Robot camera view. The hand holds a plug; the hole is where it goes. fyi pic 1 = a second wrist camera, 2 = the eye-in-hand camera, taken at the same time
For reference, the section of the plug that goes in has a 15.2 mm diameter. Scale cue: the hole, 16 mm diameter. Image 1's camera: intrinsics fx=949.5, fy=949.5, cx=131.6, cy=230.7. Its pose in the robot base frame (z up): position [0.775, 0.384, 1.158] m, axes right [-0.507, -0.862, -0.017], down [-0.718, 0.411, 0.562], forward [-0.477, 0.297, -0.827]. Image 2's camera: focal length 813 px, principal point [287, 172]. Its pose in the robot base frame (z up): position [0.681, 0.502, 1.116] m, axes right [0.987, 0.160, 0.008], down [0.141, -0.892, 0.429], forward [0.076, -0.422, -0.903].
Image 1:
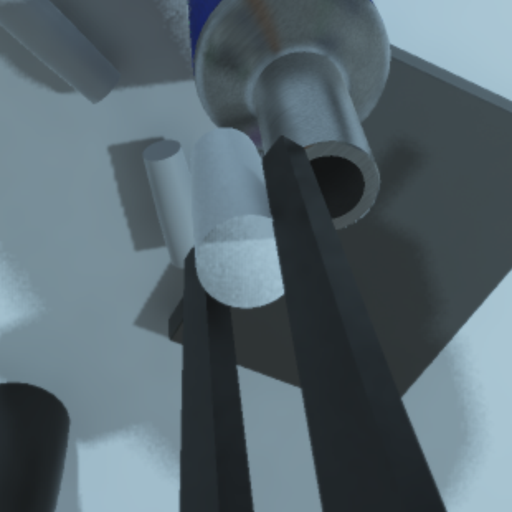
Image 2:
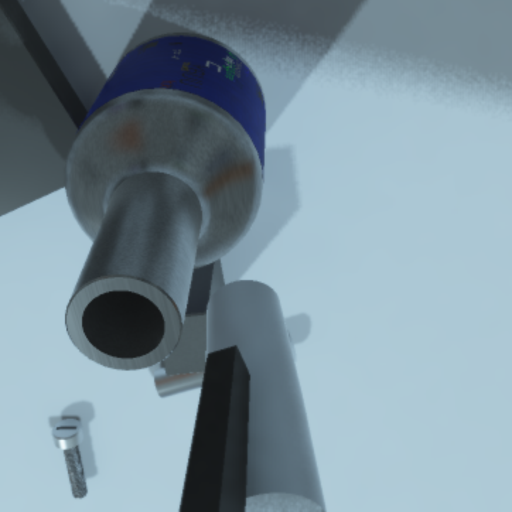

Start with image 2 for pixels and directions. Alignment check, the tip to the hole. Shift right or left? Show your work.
Tip at [243, 308], hole at [123, 325]
Gap along the axis ≈ 9.0 mm
Pushed straight in, it lands at [245, 281]
Its miss has a component of 112.2 px right
Scale that way ≈ 5.28 px/mm
Offset = 112.2 / 5.28 = 21.2 mm
Answer: Left
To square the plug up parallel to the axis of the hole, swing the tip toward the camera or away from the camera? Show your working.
Tip at [243, 308]
30 mm back along its center line: [259, 444]
If it were straight, that would be at [235, 429]
The difference has a component of 13.6 px away from the camera
At about 5.29 px/mm, that's 13.6 / 5.29 = 2.6 mm
Its back end leans asin(2.6 / 30) = 5° that way, so its tip points toward the camera
Answer: Away
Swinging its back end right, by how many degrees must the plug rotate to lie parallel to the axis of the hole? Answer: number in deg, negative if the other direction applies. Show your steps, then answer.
Tip at [243, 308]
30 mm back along its center line: [259, 444]
If it were straight, that would be at [235, 429]
The difference has a component of 26.8 px right
At about 6.83 px/mm, that's 26.8 / 6.83 = 3.9 mm
Its back end leans asin(3.9 / 30) = 7° that way, so its tip points left
Answer: -7
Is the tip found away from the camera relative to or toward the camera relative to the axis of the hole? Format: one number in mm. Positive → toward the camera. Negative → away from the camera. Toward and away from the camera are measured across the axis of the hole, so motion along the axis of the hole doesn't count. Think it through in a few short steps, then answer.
Image 2: tip at [243, 308], hole at [123, 325]
Image 1: tip at [223, 159], hole at [326, 188]
Let g be the gap along the axis, d the offset away from image 2's camera, and s the offset to the right in image 2
s ≈ 21.3 mm
In image 2 it looks -7.9 mm out along the axis: 0.61 g + 0.79 d - 0.09 s = -7.9
In image 1 it looks -17.4 mm across the axis (right is positive): 0.99 d - 0.14 s = -17.4
Solving: g = 9.1 mm, d = -14.6 mm
Answer: 14.6
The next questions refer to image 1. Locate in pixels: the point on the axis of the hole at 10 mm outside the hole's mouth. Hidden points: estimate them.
[333, 214]
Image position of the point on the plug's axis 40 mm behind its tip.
[245, 249]
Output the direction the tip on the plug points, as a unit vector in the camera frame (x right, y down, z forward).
[0.00, -0.43, 0.90]
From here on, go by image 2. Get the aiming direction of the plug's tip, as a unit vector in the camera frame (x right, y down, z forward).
[-0.12, -0.52, 0.84]
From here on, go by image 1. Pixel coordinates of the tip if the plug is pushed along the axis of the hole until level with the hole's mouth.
[221, 137]
